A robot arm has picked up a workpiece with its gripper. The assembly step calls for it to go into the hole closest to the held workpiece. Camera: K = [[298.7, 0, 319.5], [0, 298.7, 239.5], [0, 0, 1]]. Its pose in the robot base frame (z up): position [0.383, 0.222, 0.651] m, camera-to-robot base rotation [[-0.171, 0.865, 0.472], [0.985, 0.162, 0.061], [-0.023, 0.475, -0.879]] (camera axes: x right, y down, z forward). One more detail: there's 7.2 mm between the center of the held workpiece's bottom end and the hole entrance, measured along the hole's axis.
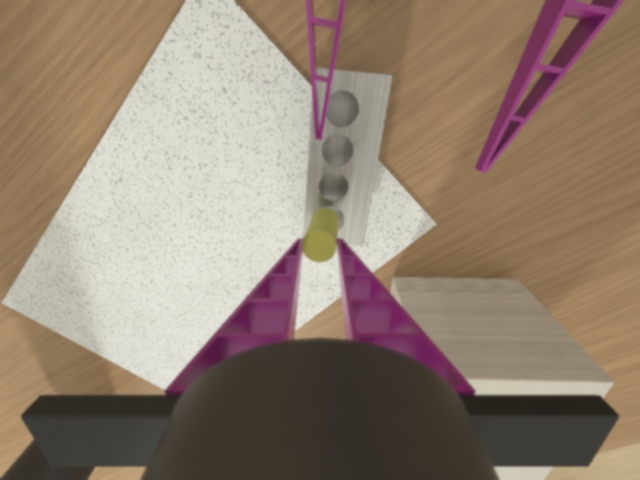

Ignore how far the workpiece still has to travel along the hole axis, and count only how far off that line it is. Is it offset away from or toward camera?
Toward
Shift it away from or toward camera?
Away
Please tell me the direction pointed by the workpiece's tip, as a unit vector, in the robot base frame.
[0.10, 0.09, -0.99]
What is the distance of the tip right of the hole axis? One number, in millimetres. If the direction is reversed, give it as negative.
-3.2
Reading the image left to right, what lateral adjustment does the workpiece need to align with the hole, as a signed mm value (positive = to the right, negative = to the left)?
+3.2 mm
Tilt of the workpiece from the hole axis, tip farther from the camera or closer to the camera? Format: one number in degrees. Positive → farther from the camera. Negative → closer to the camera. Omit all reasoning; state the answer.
6
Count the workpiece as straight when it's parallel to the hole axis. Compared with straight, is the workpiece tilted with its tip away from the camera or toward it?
It's tilted with its tip away from the camera.
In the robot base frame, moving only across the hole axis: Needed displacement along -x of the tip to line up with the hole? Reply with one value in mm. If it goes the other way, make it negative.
-1.7
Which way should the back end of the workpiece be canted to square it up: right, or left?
It should be canted right.
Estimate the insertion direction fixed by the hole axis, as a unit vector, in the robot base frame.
[0.00, 0.00, -1.00]
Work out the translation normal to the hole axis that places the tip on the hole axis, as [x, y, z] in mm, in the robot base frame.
[1.7, 3.5, 0.0]
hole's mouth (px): (330, 219)
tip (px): (325, 221)
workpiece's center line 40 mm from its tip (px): (319, 244)
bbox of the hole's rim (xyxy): [315, 206, 344, 232]
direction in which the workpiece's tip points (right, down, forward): [0.10, -0.37, 0.92]
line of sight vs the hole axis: 25°
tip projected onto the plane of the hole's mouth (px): (325, 216)
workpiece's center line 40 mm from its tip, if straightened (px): (324, 251)
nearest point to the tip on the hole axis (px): (330, 224)
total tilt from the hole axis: 8°
